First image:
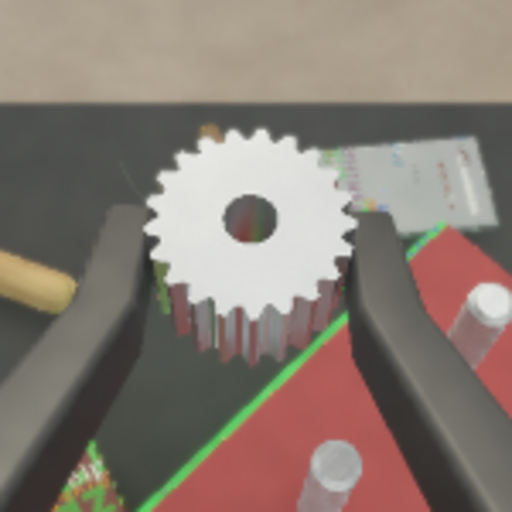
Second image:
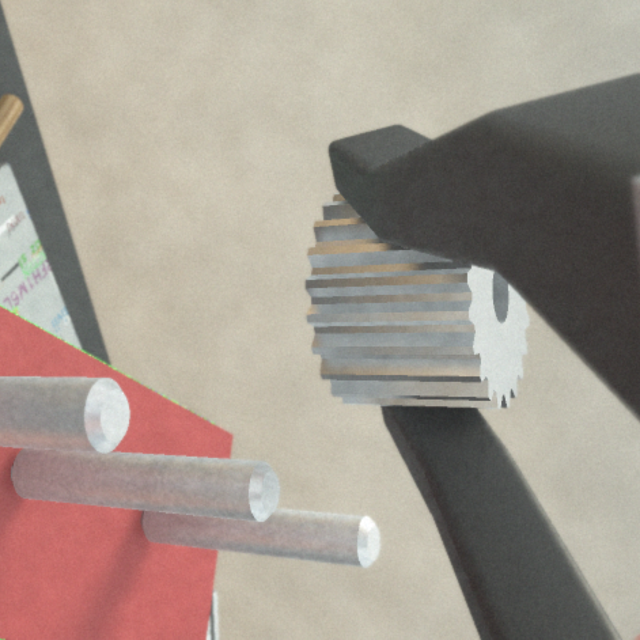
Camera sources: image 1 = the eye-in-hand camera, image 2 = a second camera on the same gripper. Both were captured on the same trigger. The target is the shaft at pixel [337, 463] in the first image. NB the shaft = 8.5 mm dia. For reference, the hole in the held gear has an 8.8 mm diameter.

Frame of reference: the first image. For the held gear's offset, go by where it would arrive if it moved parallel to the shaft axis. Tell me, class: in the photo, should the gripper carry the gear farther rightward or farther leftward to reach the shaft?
It should carry it farther rightward.
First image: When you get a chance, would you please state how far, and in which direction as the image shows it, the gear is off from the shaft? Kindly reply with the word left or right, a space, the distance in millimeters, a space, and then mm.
left 20 mm
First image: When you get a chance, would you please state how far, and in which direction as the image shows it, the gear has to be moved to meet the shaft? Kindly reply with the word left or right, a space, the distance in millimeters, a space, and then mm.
right 20 mm
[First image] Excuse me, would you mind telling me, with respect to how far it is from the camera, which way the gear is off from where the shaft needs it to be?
Too far from the camera
